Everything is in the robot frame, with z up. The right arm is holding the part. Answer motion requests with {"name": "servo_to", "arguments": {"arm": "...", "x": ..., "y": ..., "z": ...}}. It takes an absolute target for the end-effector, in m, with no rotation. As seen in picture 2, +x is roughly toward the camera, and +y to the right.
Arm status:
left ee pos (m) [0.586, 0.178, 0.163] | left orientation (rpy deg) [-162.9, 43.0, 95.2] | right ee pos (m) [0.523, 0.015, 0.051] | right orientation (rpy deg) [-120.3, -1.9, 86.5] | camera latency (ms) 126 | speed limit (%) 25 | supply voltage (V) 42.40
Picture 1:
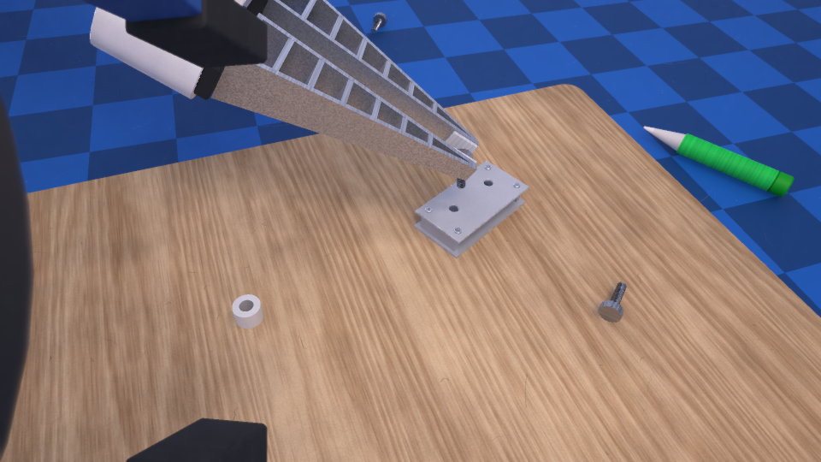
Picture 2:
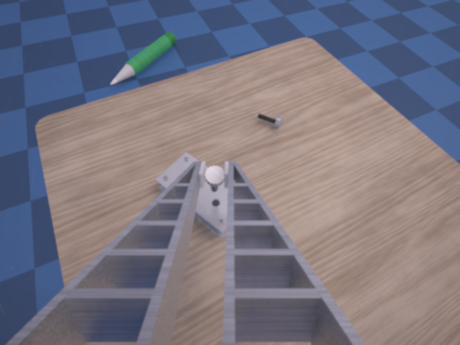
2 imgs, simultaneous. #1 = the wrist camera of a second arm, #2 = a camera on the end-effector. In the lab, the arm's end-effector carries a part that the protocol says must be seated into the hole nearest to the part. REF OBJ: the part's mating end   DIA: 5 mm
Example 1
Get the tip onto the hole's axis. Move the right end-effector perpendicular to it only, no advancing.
{"name": "servo_to", "arguments": {"arm": "right", "x": 0.525, "y": 0.016, "z": 0.051}}
